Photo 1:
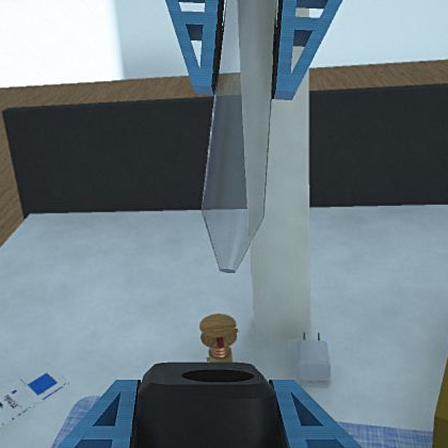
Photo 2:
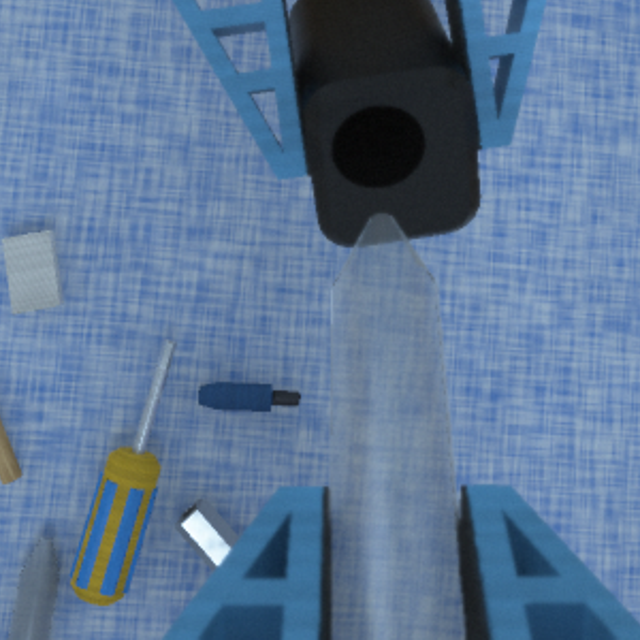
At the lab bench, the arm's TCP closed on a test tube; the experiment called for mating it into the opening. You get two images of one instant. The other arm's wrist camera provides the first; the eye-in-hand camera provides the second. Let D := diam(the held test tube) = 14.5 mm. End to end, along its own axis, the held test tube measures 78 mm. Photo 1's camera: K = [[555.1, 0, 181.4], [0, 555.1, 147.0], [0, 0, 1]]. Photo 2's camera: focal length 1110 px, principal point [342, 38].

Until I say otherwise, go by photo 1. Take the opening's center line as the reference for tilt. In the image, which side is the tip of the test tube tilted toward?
Left

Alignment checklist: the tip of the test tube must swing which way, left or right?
right

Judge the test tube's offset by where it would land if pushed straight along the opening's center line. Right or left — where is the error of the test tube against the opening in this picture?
Right

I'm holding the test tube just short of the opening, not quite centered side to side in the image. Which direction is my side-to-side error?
Rightward.

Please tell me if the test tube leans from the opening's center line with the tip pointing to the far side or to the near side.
Near side

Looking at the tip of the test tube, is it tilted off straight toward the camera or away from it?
Toward
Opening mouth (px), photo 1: [217, 375]
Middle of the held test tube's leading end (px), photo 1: [227, 270]
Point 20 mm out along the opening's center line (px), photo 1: [216, 278]
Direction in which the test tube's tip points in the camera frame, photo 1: [-0.12, 0.89, -0.43]
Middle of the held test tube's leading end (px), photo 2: [381, 221]
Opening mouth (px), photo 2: [378, 147]
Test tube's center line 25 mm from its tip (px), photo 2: [387, 369]
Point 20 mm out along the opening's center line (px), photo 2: [397, 215]
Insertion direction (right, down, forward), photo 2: [-0.10, -0.41, 0.91]
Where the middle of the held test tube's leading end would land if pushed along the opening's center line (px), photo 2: [363, 147]
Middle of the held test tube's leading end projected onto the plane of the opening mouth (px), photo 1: [229, 375]
